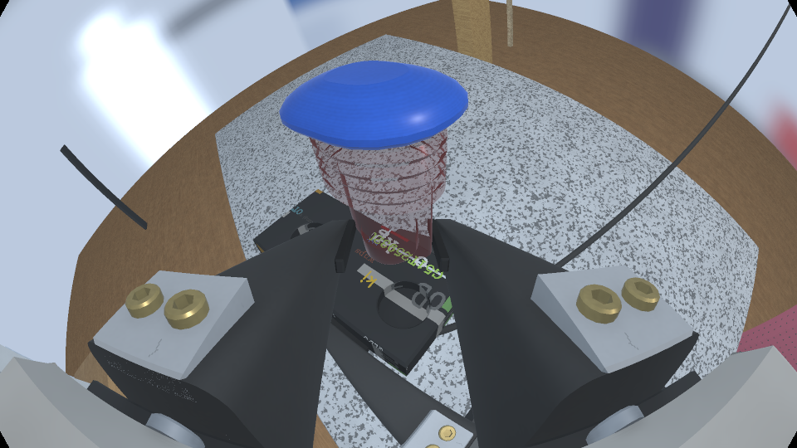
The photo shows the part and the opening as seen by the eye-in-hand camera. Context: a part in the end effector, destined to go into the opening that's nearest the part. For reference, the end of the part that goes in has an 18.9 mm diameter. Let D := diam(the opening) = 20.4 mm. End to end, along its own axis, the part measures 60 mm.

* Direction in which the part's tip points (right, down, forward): [0.08, 0.66, 0.75]
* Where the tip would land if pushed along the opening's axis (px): (394,274)
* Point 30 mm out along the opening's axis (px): (401,257)
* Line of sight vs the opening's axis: 27°
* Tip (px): (391,243)

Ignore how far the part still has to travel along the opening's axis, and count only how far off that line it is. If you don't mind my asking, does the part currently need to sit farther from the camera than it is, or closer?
closer
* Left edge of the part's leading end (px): (366,245)
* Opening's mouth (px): (403,303)
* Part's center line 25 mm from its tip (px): (383,189)

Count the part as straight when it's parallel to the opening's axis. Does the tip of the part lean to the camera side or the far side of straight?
It leans to the far side, by 2°.
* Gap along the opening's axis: 20.4 mm
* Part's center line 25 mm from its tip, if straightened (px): (387,188)

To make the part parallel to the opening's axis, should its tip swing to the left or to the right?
Left
